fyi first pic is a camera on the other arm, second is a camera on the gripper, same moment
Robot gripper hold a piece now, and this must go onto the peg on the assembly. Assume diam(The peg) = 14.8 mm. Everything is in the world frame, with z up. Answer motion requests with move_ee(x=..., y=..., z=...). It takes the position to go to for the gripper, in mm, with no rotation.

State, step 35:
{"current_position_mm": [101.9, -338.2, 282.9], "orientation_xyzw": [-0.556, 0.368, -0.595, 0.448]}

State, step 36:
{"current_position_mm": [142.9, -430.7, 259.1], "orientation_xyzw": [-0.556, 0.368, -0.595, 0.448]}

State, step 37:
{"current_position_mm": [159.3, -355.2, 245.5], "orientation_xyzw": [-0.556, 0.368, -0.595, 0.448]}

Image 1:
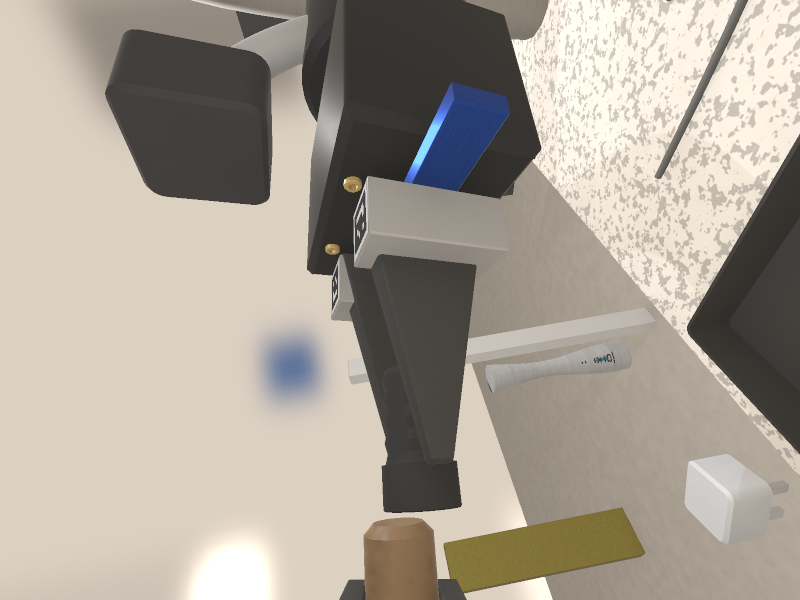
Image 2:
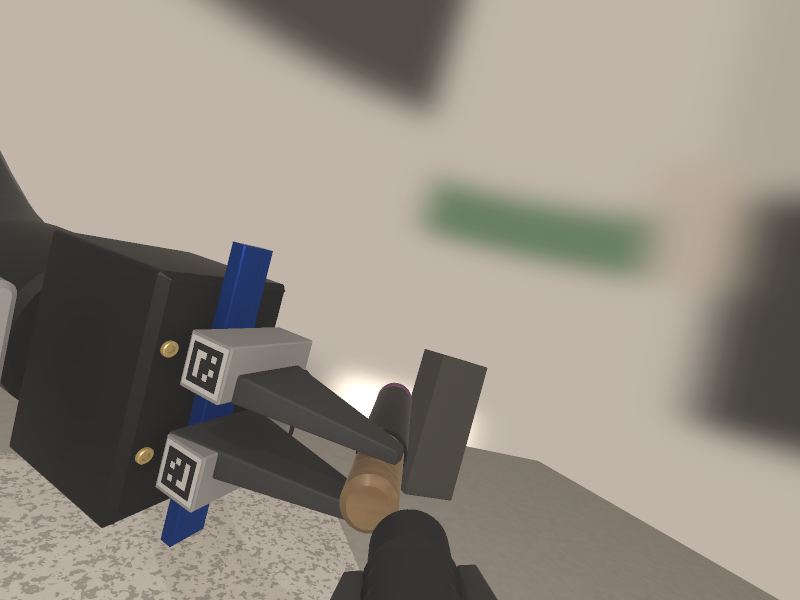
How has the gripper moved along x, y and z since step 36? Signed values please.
[16.4, 75.5, -13.6]

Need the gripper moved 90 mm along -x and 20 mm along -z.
move_ee(x=69.3, y=-355.2, z=225.5)
